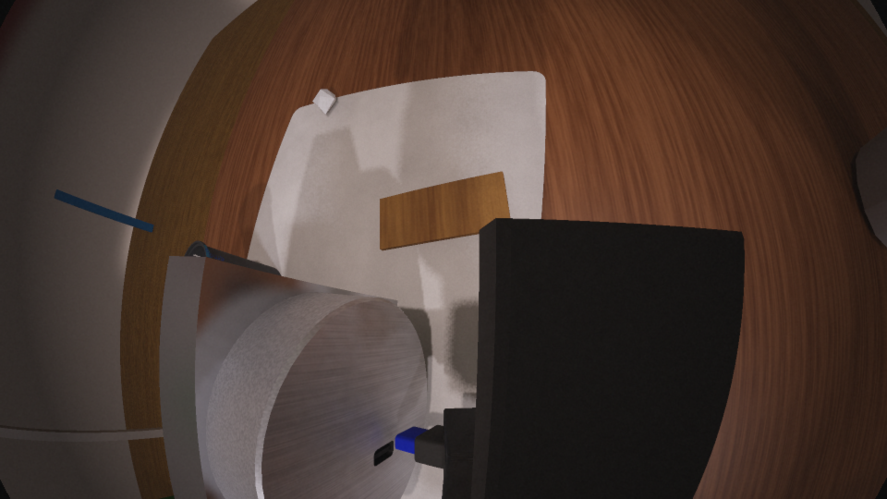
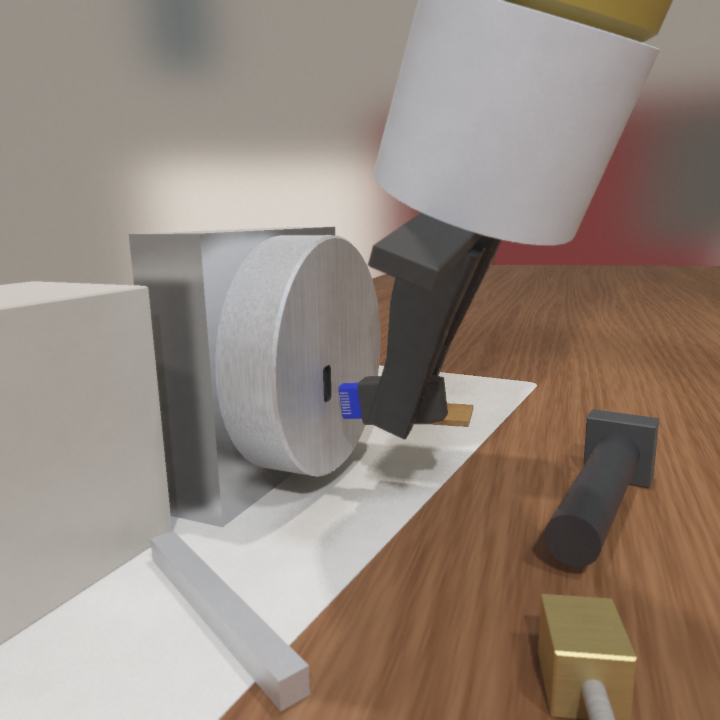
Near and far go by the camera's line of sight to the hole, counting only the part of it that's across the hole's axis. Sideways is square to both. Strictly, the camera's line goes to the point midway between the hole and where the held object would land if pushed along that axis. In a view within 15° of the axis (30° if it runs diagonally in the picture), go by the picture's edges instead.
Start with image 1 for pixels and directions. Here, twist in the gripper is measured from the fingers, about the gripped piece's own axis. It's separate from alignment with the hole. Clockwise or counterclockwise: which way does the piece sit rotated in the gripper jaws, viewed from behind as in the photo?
Clockwise

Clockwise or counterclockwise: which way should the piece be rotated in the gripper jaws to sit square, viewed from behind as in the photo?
Counterclockwise

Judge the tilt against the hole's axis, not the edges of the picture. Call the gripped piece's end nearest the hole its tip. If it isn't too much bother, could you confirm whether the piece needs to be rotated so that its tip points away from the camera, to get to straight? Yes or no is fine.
No

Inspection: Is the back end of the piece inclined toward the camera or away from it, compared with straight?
The back end is inclined 7° toward the camera.

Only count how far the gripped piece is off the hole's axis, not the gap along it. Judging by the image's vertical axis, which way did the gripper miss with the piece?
Up

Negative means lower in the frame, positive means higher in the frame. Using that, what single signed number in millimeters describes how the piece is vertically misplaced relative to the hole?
+8.2 mm

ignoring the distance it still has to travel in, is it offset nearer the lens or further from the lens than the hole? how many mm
further from the lens, 4.9 mm

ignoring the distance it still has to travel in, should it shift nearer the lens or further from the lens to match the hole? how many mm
nearer the lens, 4.9 mm
